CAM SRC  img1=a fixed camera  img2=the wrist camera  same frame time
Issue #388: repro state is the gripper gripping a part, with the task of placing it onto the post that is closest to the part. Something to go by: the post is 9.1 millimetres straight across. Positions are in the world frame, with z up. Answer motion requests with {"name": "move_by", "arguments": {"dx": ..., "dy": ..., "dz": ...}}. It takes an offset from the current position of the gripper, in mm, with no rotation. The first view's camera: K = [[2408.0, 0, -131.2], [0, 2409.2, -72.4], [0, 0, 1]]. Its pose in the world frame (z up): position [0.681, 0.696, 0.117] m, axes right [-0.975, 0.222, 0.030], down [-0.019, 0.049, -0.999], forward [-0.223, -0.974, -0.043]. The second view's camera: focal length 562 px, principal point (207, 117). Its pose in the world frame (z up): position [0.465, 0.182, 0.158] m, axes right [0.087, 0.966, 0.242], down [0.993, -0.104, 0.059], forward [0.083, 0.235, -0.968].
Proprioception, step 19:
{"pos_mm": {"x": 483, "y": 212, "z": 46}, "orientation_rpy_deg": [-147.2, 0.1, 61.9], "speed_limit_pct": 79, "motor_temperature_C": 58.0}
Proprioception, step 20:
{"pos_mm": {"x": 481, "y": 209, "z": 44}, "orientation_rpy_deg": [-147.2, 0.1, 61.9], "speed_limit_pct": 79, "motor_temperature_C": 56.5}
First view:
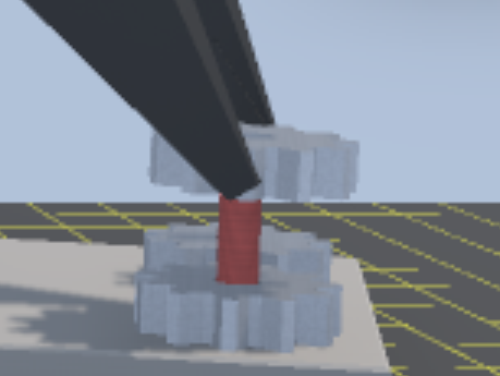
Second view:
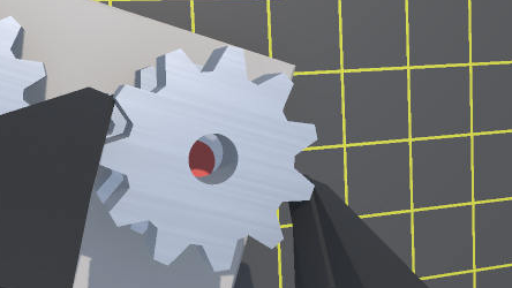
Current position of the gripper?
{"x": 481, "y": 209, "z": 44}
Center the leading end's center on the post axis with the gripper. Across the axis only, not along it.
{"name": "move_by", "arguments": {"dx": 2, "dy": -1, "dz": 0}}
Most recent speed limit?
79%
